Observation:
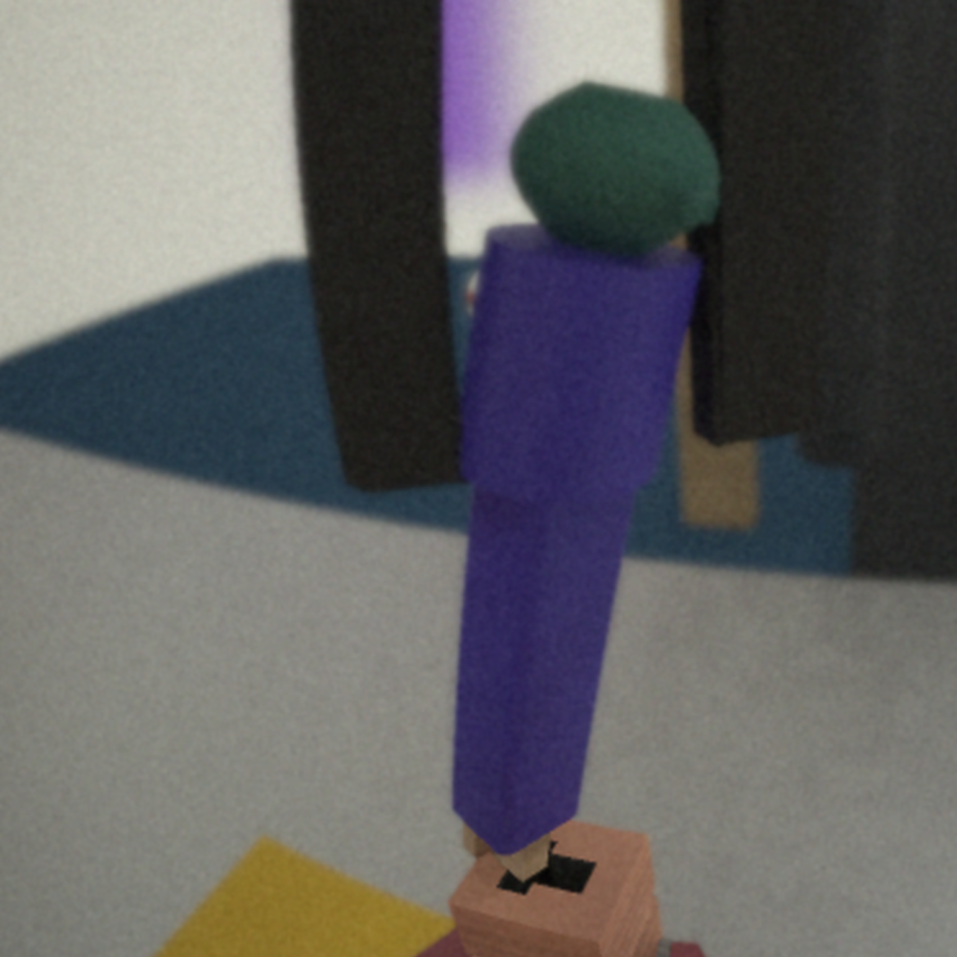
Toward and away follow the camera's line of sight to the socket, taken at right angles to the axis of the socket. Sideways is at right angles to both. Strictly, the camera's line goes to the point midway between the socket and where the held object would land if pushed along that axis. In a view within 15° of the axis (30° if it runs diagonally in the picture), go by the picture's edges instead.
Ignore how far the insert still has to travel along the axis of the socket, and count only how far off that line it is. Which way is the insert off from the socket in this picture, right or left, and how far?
Left, 3.2 mm

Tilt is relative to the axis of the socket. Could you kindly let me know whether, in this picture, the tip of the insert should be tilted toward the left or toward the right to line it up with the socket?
The tip should be tilted toward the right.

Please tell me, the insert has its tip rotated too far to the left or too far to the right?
Too far to the left.

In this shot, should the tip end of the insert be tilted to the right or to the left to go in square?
It should be tilted to the right.

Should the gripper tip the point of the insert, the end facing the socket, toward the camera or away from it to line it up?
Toward the camera

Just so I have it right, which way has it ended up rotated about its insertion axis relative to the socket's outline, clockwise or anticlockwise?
Clockwise

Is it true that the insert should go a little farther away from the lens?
No
